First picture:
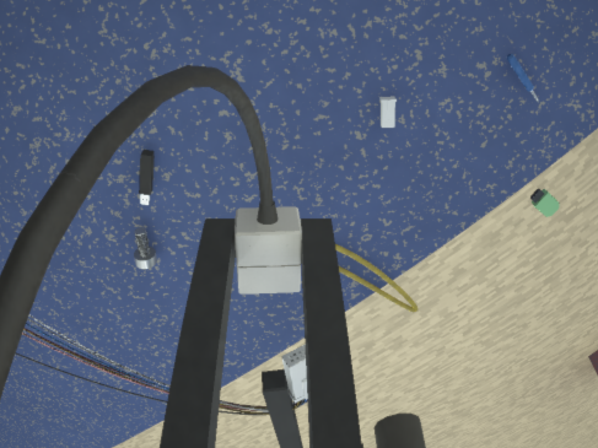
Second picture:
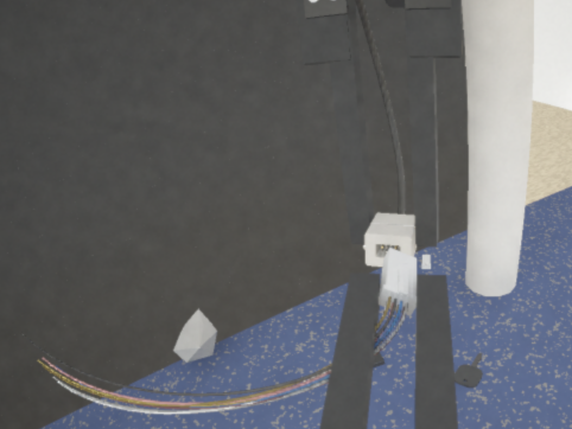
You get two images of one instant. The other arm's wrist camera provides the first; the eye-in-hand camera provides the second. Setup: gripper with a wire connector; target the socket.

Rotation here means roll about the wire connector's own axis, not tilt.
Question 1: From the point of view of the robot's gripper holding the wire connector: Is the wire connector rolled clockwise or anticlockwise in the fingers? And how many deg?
Clockwise, 23.9°
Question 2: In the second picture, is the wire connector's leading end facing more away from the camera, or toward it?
Away
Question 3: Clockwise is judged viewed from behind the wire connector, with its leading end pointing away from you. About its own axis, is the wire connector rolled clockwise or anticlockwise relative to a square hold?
Clockwise
